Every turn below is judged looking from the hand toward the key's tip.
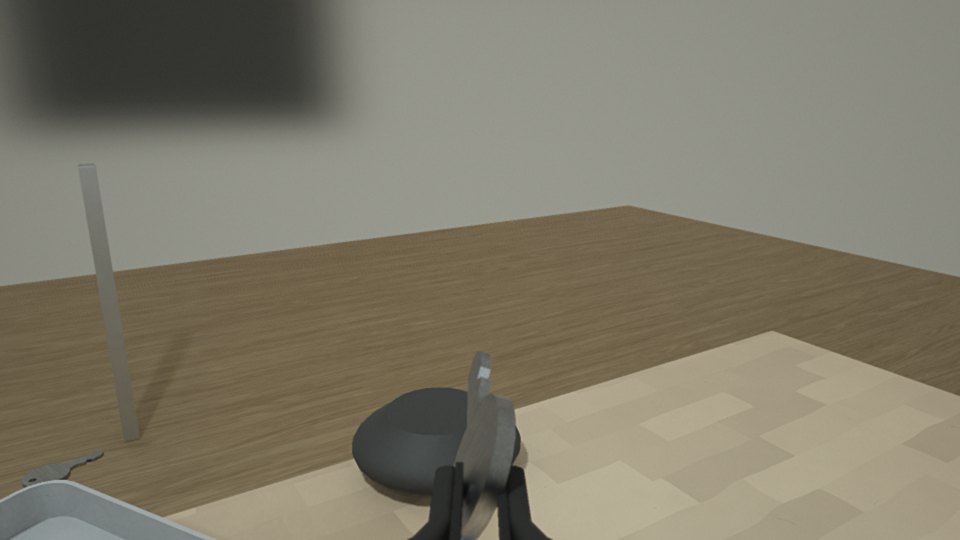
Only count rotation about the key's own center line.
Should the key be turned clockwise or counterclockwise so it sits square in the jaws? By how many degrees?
counterclockwise, 22.1 deg
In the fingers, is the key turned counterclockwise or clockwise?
clockwise
